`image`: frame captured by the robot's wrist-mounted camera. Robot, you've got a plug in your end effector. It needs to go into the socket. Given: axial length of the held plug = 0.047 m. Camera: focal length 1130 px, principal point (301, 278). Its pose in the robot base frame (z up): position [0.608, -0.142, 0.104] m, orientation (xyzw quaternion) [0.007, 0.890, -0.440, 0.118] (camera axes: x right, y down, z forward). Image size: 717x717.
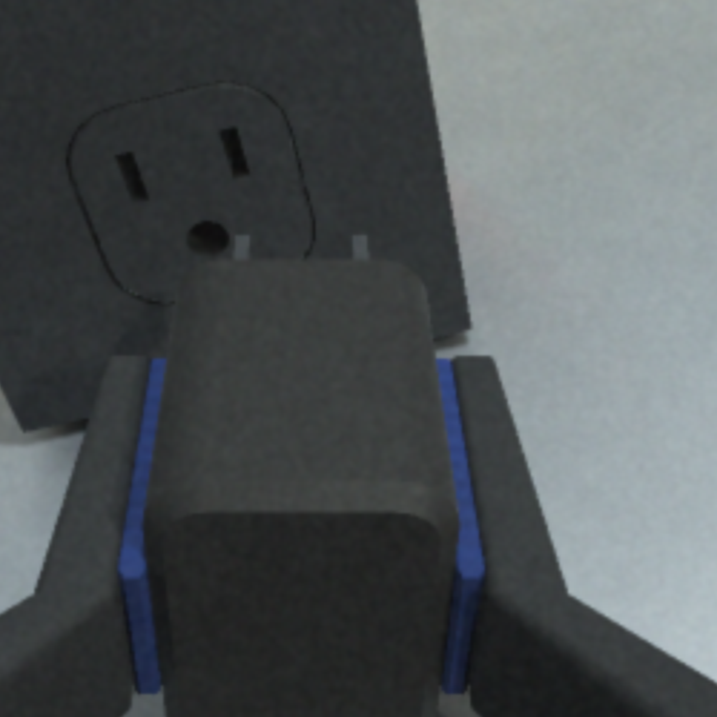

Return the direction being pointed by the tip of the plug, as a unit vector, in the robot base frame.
[0.10, -1.00, -0.01]
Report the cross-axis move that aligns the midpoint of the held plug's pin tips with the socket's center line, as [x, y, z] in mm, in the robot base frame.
[10.5, 2.0, 5.4]
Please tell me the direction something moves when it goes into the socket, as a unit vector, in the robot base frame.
[0.19, -0.98, 0.00]
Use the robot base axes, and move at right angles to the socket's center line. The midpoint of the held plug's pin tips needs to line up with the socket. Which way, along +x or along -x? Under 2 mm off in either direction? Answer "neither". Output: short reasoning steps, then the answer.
Move right ≈ -11.4 mm, along [-0.97, -0.18, -0.17]
Move farther from the camera ≈ -3.6 mm, along [0.17, 0.03, -0.99]
x: -11.4 × -0.97 + -3.6 × 0.17 = 10.4 mm
=> +x
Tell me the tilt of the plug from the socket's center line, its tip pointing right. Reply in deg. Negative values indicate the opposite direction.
5
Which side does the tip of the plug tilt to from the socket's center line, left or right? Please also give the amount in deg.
5 degrees right
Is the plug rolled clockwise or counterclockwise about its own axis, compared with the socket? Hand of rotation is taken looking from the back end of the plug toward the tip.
Clockwise
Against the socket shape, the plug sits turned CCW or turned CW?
CW
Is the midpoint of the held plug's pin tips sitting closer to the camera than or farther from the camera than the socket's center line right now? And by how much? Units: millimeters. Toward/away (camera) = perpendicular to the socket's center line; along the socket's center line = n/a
3.6 mm farther
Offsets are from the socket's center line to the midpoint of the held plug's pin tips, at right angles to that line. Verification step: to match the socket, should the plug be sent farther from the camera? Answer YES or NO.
NO
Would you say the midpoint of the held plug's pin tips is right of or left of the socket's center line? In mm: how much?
11.4 mm right
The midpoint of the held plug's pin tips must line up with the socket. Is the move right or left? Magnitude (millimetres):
11.4 mm left
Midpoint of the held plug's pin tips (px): (301, 293)
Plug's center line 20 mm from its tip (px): (301, 415)
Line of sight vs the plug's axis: 37 degrees
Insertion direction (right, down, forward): [-0.09, -0.58, 0.81]
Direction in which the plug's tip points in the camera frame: [0.00, -0.59, 0.80]
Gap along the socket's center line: 16.2 mm
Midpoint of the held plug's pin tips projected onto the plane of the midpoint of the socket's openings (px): (289, 216)
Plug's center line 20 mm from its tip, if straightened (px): (319, 413)
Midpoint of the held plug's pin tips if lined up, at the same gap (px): (197, 277)
